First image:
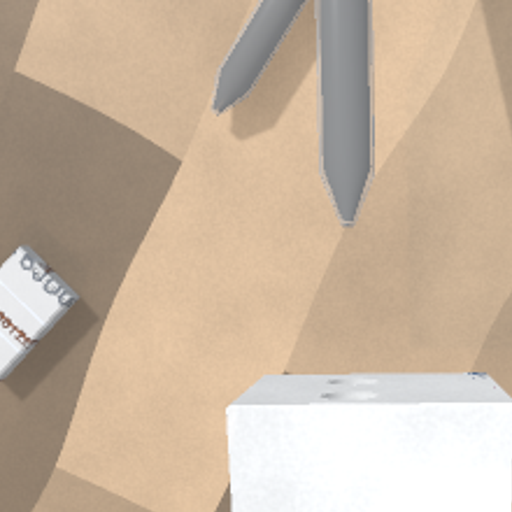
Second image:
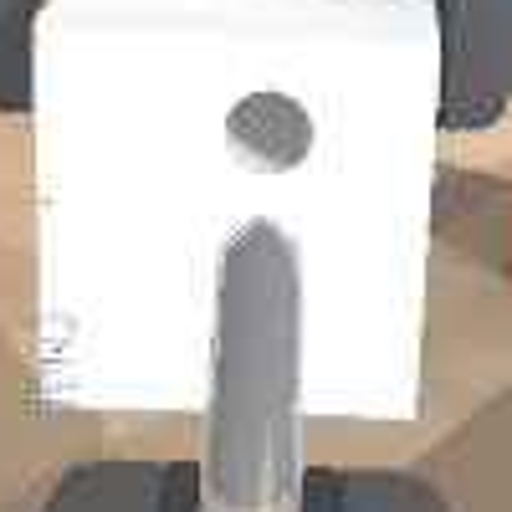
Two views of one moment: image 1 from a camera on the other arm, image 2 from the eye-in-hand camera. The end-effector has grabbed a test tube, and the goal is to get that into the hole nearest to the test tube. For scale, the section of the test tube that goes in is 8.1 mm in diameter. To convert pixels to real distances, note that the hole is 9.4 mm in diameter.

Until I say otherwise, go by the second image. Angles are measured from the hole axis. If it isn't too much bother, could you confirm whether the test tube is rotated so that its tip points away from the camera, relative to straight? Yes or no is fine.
No
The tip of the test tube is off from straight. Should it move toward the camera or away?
away
